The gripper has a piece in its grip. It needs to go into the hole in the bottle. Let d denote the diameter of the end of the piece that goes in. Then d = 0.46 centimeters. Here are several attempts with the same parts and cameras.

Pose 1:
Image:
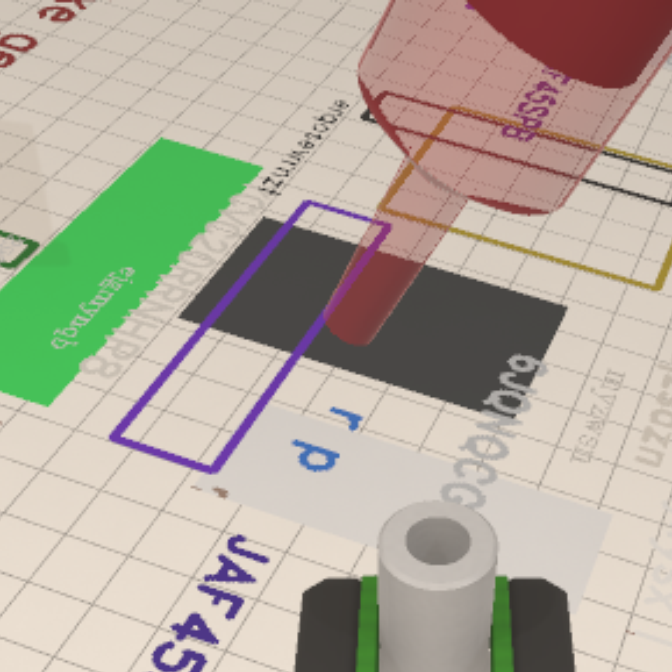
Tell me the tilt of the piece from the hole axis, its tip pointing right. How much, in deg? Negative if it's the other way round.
-27
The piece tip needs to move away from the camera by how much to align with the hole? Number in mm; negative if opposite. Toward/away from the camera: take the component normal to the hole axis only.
-0.7
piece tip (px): (348, 324)
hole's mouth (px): (438, 540)
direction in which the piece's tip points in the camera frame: [-0.48, 0.53, 0.70]

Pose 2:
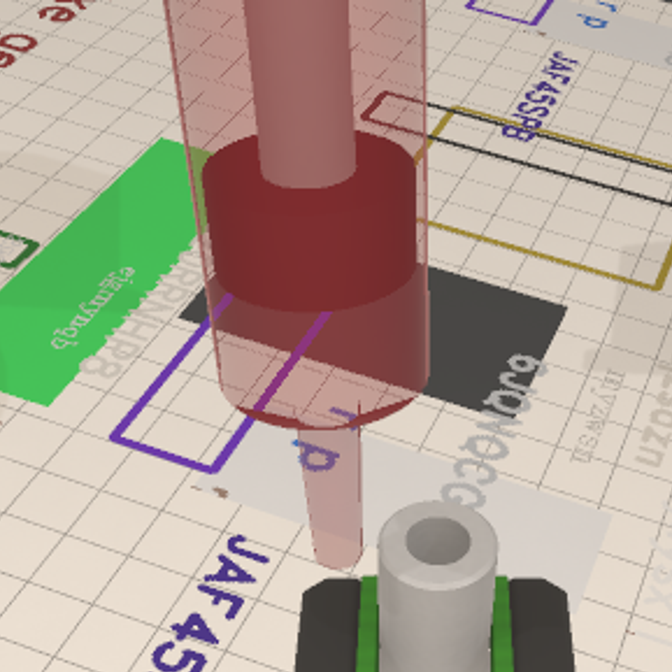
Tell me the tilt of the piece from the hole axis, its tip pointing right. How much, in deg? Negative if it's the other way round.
1
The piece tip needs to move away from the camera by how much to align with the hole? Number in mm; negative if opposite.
3.6
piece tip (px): (338, 553)
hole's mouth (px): (438, 540)
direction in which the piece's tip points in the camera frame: [0.00, 0.72, 0.69]

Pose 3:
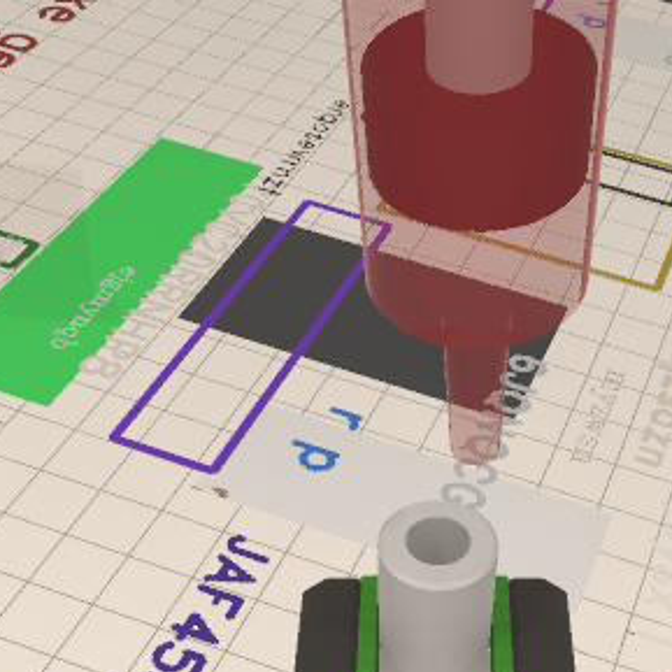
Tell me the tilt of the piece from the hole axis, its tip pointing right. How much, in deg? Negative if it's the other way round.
2
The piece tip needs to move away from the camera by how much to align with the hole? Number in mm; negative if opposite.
-0.7
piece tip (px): (475, 446)
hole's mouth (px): (438, 540)
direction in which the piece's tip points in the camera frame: [0.02, 0.56, 0.83]

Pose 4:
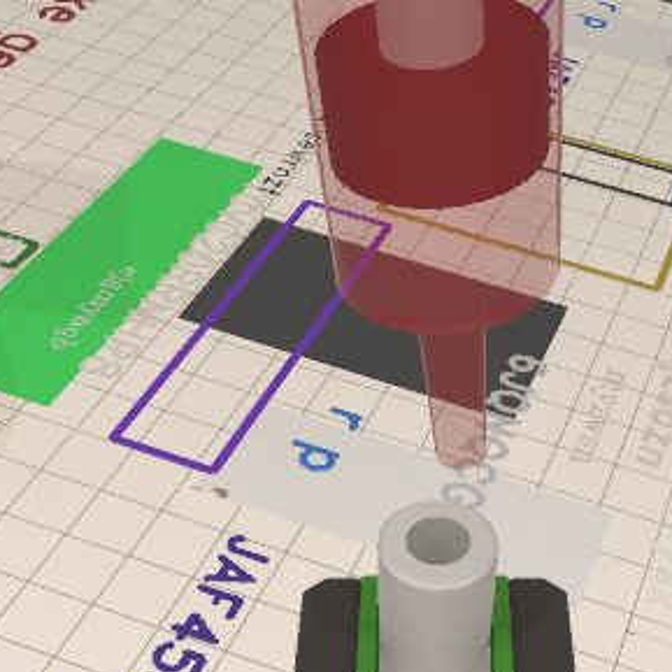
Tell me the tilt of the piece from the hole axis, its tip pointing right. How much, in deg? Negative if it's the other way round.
5
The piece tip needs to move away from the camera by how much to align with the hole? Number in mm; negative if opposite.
0.7
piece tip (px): (460, 452)
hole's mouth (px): (438, 540)
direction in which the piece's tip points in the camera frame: [0.07, 0.62, 0.78]

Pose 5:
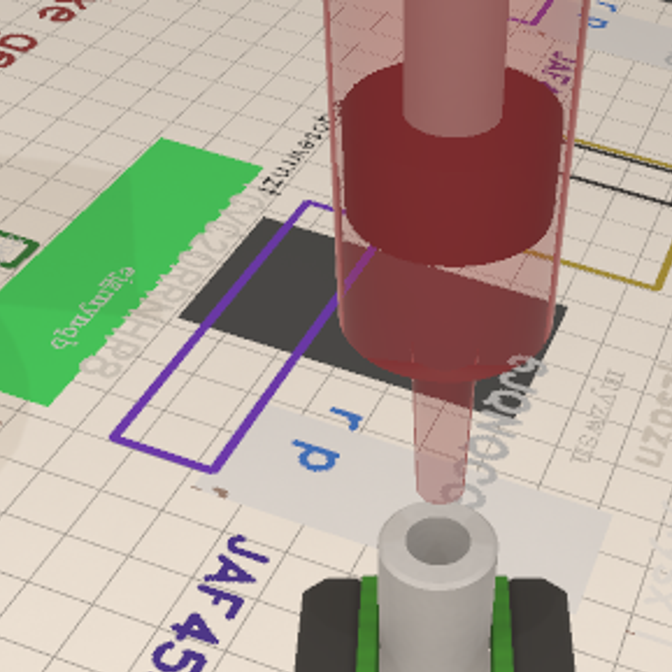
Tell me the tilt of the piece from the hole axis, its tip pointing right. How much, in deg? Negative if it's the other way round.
0
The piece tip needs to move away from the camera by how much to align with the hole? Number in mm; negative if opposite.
0.0
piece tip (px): (440, 487)
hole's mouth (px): (438, 540)
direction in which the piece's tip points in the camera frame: [-0.02, 0.63, 0.78]

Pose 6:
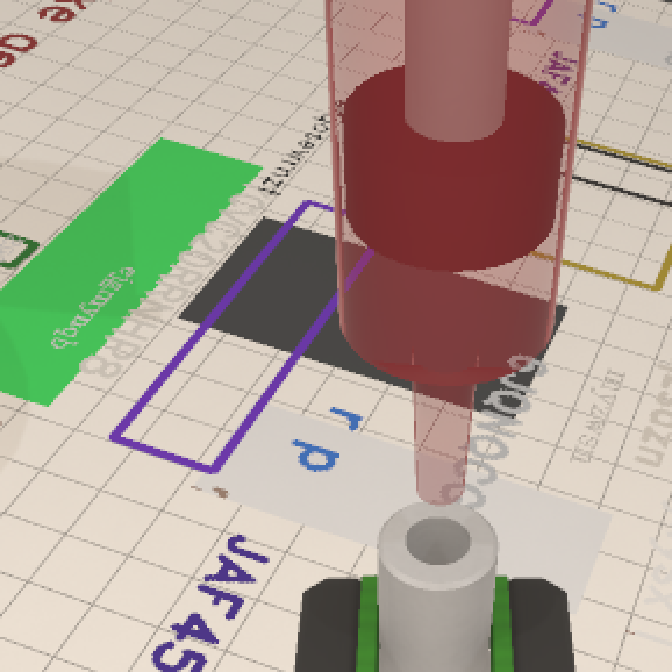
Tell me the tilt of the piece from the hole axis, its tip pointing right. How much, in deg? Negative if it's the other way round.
0
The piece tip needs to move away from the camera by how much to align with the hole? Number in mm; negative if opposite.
0.0
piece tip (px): (440, 488)
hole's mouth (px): (438, 540)
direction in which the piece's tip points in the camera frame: [-0.02, 0.62, 0.79]
